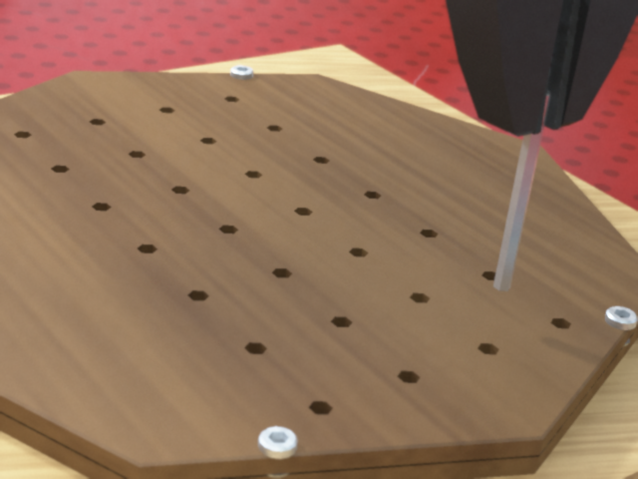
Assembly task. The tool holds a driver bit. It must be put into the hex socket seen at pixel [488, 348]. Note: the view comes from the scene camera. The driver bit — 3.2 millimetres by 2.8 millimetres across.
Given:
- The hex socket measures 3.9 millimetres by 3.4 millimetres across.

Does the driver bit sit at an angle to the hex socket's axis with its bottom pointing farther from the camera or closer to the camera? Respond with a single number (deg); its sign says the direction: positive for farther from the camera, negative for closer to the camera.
0
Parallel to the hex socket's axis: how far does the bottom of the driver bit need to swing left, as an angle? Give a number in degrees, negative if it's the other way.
0
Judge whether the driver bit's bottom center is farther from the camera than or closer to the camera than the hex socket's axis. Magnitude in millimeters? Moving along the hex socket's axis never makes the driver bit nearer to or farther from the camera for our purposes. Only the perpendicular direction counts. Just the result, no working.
9.8 mm farther
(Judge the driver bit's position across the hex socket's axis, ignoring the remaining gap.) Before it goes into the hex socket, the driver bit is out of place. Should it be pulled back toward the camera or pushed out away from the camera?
Pulled back
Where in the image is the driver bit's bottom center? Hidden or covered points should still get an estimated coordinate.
[501, 287]
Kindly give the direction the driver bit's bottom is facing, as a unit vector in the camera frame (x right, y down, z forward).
[-0.11, 0.87, 0.48]
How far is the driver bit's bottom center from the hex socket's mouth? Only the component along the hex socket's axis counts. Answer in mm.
6.9 mm
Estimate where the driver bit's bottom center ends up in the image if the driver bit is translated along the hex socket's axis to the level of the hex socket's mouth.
[494, 320]
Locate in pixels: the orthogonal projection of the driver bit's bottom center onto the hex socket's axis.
[495, 315]
